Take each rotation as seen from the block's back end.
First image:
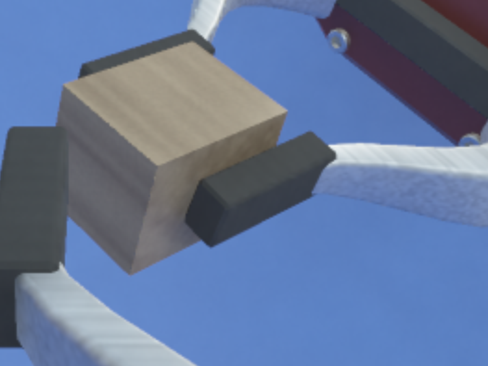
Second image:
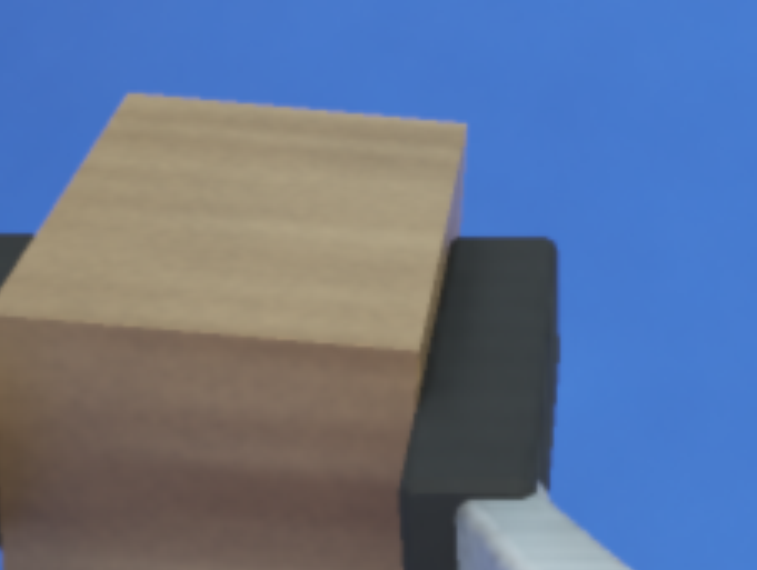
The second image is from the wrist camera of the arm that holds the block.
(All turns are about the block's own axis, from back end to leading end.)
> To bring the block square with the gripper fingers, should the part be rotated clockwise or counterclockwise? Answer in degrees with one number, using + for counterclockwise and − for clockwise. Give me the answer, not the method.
5
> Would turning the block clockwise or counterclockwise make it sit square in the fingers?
Counterclockwise
